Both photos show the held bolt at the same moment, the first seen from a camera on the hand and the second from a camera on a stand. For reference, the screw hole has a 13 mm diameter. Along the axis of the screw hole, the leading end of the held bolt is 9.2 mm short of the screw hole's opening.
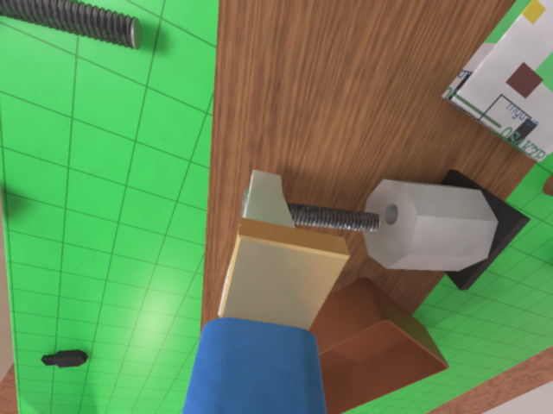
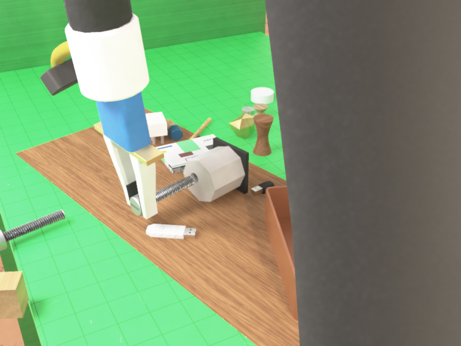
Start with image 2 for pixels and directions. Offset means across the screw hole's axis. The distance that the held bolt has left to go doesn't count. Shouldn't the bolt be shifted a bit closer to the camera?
No
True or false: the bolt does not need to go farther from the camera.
False
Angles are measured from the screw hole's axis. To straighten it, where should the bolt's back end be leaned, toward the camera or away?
It should be leaned toward the camera.
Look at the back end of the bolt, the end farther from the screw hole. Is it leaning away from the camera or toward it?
Away
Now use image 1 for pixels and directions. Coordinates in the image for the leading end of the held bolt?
(375, 223)
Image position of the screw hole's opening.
(390, 213)
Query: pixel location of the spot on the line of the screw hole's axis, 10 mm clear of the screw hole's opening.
(375, 212)
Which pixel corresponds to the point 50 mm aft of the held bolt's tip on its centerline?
(293, 213)
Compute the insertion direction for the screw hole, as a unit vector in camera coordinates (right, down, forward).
[0.98, 0.07, 0.18]
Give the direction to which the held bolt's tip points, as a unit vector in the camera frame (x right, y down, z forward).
[0.98, 0.12, 0.19]
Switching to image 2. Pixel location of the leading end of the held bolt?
(191, 180)
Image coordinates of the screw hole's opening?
(194, 178)
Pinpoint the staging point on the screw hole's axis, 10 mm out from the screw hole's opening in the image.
(188, 181)
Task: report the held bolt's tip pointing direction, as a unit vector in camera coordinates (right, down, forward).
[0.74, -0.36, 0.57]
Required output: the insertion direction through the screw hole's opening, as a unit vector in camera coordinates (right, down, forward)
[0.71, -0.36, 0.61]
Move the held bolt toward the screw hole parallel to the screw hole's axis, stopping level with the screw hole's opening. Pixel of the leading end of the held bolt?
(197, 177)
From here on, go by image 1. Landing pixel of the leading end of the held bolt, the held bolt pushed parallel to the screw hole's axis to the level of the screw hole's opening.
(389, 224)
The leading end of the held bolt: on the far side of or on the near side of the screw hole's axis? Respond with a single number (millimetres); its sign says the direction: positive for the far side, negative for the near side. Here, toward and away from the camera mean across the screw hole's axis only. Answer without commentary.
0
